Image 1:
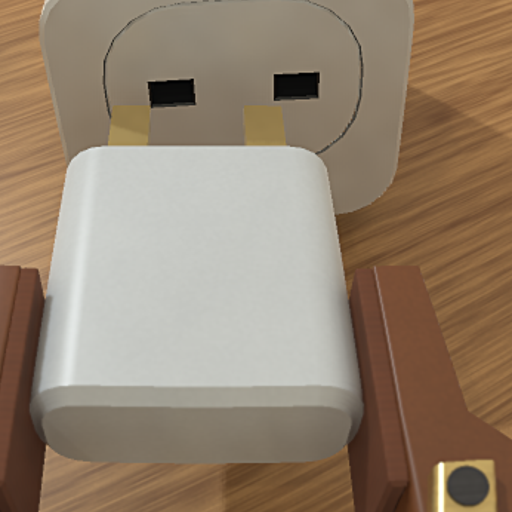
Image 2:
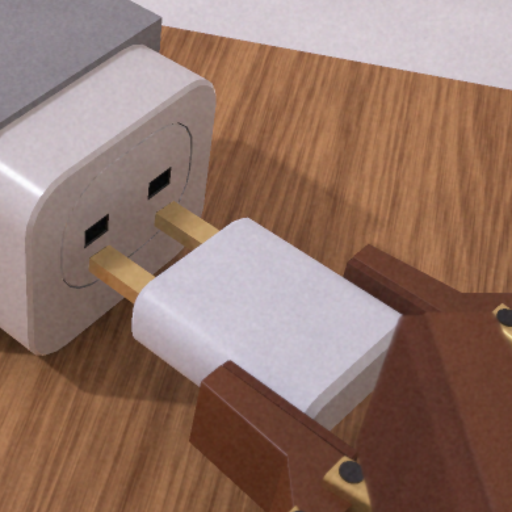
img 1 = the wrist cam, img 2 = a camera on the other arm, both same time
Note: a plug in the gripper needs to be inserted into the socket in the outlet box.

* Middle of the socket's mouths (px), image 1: (234, 89)
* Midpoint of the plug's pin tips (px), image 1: (197, 112)
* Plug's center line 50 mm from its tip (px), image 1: (196, 357)
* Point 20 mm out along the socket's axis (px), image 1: (240, 165)
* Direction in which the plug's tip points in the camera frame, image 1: [-0.01, -0.69, 0.72]
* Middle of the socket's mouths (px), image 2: (128, 206)
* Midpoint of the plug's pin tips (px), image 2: (130, 234)
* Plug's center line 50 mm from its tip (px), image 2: (310, 357)
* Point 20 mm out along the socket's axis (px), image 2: (195, 250)
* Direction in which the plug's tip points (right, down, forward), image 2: [-0.69, -0.50, 0.52]
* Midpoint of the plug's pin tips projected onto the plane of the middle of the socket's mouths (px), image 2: (109, 220)
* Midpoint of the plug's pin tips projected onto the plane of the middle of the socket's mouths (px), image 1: (196, 90)

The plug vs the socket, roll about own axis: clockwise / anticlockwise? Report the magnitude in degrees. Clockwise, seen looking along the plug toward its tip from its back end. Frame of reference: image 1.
Clockwise, 4°
